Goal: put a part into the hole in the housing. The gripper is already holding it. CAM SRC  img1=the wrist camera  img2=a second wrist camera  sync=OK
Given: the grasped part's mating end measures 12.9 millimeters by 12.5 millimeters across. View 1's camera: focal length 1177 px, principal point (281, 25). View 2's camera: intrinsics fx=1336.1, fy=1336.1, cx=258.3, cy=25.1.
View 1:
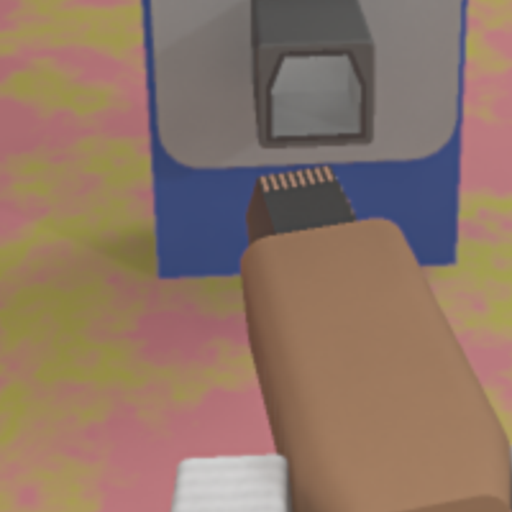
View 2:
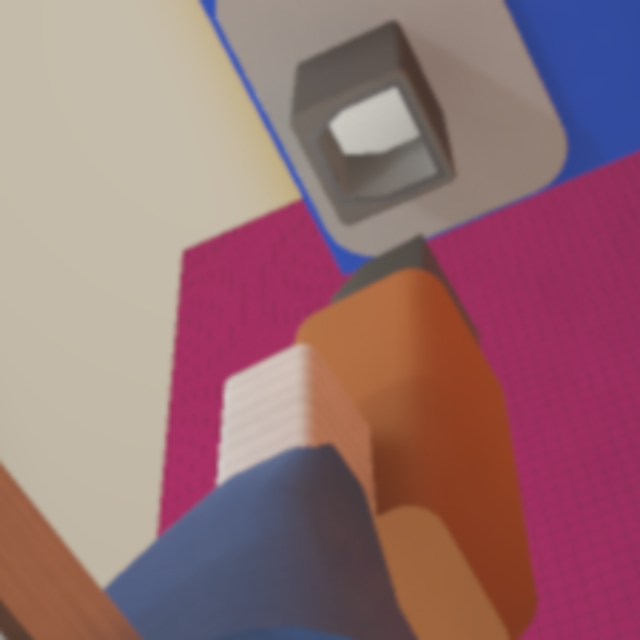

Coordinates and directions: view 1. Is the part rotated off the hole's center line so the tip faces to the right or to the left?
Left
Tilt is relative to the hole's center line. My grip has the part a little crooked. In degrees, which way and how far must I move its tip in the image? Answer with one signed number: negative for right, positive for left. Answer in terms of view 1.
-6°
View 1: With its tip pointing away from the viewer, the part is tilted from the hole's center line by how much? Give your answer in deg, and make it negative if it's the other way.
-1
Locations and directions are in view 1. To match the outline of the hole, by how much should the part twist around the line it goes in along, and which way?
Clockwise, 4°.
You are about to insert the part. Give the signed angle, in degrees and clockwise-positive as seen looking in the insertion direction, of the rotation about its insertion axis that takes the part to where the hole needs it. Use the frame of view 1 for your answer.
+4°
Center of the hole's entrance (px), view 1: (316, 96)
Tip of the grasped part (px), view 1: (297, 214)
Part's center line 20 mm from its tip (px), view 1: (331, 306)
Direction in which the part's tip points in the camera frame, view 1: [-0.17, -0.35, 0.92]
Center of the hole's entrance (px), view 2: (373, 149)
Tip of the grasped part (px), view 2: (400, 306)
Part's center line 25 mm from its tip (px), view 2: (399, 408)
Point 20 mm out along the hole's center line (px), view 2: (376, 209)
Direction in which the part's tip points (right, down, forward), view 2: [0.11, -0.17, 0.98]
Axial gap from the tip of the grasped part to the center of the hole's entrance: 35 mm
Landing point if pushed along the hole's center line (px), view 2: (390, 183)
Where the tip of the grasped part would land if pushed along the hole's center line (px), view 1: (280, 97)
